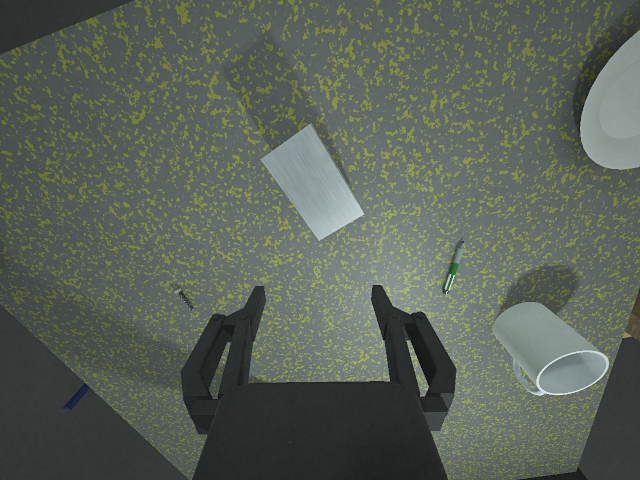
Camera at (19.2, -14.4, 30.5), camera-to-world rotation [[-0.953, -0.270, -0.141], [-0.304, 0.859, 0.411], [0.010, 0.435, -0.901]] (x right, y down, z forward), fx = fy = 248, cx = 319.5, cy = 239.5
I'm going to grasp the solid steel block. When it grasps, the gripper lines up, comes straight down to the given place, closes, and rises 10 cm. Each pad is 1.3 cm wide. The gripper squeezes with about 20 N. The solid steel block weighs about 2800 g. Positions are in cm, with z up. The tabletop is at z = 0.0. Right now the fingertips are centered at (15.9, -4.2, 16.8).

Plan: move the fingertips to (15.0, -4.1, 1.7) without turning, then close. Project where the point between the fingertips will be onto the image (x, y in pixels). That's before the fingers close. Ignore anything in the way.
(324, 219)

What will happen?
It slips out of the fingers as they lift.
